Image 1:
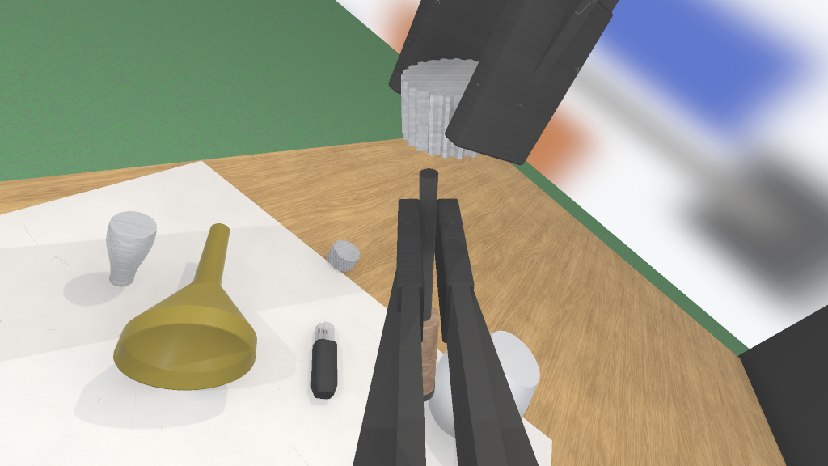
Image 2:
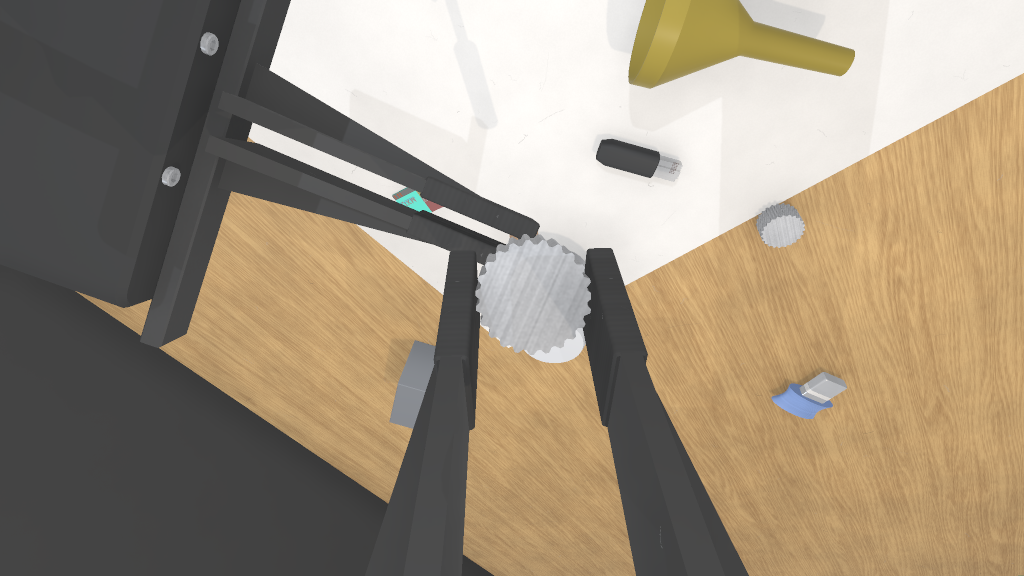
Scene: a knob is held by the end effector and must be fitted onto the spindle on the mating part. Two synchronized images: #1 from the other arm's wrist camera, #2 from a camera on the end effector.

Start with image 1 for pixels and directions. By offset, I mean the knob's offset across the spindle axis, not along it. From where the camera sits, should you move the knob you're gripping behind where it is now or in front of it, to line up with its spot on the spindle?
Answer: In front

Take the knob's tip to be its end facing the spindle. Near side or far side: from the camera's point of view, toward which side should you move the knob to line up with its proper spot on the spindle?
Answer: Near side
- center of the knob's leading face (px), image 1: [452, 132]
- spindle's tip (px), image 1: [428, 173]
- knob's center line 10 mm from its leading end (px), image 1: [455, 93]
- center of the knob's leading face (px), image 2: [530, 286]
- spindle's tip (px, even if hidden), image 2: [532, 256]
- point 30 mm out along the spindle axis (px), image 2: [541, 276]
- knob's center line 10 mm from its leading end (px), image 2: [532, 294]
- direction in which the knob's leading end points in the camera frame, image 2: [-0.02, -0.19, 0.98]
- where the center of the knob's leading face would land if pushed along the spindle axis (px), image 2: [528, 278]
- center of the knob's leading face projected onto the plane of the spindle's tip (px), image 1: [449, 171]

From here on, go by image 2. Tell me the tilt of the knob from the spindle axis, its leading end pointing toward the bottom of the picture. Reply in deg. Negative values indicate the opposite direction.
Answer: 0.0
